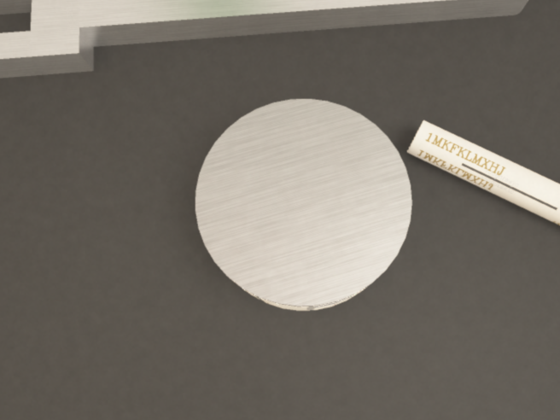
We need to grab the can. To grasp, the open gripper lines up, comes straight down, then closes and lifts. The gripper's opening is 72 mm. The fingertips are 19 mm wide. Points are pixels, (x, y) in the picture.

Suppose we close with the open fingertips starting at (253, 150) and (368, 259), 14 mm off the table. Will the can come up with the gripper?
No
